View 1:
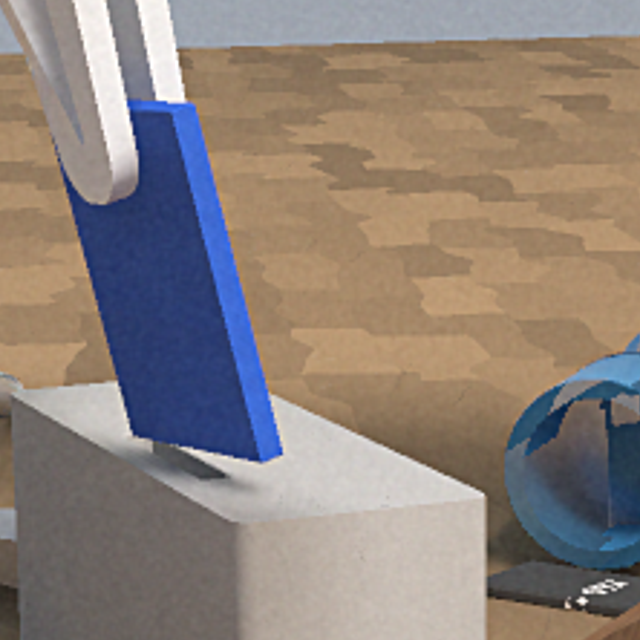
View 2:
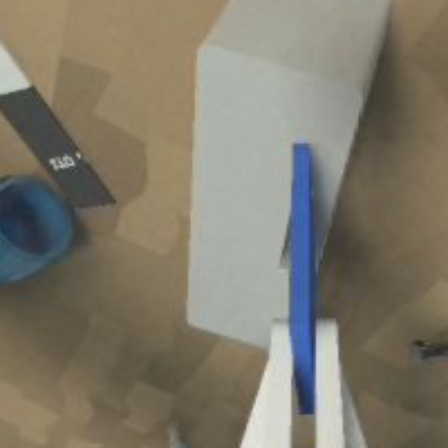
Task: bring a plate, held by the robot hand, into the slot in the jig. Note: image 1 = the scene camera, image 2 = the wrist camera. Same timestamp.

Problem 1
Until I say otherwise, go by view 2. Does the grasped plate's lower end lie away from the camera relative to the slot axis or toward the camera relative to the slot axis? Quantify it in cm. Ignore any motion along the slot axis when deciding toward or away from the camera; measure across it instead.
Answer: Toward, 1.48 cm

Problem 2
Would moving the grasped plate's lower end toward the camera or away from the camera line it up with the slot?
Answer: Away

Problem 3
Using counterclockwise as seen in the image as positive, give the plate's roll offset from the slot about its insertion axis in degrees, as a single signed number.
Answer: 13

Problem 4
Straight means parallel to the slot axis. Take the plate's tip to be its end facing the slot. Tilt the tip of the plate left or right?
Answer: Right

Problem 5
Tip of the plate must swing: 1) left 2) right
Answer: 2

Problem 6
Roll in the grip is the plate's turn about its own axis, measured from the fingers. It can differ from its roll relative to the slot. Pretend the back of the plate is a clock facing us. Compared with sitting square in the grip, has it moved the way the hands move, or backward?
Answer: It has moved backward, 3°.

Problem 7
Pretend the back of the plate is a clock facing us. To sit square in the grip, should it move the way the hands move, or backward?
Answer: It should move the way the hands move, 3°.

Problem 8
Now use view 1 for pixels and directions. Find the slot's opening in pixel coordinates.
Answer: (176, 455)

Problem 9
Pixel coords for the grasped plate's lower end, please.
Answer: (206, 445)

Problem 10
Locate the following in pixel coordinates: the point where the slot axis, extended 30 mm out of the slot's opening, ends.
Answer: (169, 237)

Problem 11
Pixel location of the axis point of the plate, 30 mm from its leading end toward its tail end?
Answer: (150, 231)

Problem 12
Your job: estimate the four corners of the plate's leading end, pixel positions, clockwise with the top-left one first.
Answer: (132, 437), (153, 428), (283, 454), (261, 464)

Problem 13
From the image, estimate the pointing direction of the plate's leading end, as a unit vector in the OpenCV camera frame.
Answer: [0.23, 0.92, 0.32]

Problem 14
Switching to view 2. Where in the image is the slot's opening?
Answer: (296, 229)

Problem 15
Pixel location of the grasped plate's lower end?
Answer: (305, 199)

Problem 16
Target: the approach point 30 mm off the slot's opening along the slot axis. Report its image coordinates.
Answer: (264, 320)

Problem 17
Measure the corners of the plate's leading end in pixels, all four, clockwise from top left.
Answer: (292, 143), (309, 142), (315, 246), (301, 246)

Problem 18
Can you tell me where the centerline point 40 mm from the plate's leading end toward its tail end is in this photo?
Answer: (304, 342)

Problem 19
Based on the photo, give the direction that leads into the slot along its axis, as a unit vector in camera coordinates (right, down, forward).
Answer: [0.23, -0.77, 0.60]

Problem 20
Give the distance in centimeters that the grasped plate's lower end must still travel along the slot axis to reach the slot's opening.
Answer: 0.41 cm

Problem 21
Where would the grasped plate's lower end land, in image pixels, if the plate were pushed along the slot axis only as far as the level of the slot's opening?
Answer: (309, 187)

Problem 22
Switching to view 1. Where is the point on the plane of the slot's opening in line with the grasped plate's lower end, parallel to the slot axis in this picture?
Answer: (207, 475)

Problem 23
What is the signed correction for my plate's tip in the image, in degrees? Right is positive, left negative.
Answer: -13°

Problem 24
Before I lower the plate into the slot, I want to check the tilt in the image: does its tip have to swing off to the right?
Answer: No
